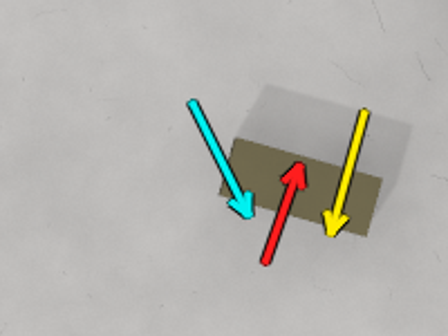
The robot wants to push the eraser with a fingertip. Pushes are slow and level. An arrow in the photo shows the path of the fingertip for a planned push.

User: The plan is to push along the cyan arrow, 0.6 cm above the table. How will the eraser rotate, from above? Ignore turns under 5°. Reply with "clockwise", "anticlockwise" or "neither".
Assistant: anticlockwise
